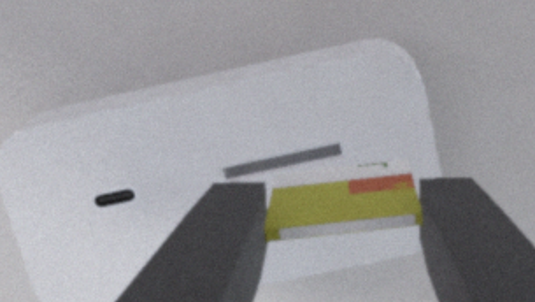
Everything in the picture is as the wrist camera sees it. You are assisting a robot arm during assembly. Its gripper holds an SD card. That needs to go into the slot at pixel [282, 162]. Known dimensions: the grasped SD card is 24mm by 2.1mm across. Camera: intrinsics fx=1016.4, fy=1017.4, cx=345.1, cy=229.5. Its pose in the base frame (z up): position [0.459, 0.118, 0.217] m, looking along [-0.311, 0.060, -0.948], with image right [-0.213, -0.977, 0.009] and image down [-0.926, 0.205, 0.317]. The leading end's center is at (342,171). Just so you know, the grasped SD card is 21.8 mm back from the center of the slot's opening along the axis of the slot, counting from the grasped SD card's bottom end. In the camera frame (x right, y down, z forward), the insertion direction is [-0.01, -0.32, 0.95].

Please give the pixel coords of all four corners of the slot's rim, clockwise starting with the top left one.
(222,168), (339,143), (342,155), (225,180)
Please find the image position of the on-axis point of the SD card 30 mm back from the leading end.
(343,223)
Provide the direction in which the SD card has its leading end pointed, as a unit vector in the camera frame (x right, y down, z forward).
[-0.01, -0.32, 0.95]
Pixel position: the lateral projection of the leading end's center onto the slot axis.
(276,192)
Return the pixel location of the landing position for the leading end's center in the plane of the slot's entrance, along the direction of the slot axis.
(341,143)
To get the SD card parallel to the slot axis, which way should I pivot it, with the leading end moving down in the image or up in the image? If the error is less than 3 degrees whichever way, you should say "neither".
neither
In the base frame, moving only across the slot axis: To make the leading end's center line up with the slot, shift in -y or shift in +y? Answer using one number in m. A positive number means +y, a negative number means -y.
0.0125
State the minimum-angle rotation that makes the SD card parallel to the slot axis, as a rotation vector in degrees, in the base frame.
[0, 0, 0]
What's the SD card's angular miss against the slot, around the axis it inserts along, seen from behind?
6 degrees clockwise
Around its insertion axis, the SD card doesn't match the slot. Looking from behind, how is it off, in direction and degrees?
Clockwise by 6°
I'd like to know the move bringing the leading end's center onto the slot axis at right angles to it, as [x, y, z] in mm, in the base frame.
[-1.3, 12.5, 0.0]
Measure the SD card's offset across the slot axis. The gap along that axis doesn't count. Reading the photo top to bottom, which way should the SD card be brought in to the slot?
Toward the bottom
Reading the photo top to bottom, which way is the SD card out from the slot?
Toward the top
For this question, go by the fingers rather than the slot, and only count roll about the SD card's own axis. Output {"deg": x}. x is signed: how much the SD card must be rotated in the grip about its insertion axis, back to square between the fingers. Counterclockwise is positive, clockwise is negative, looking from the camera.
{"deg": -5}
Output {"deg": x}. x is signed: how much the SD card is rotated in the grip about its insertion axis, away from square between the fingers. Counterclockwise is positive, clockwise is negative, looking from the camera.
{"deg": 5}
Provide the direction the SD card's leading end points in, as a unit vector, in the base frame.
[0.00, 0.00, -1.00]
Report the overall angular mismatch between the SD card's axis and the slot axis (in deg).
0 degrees
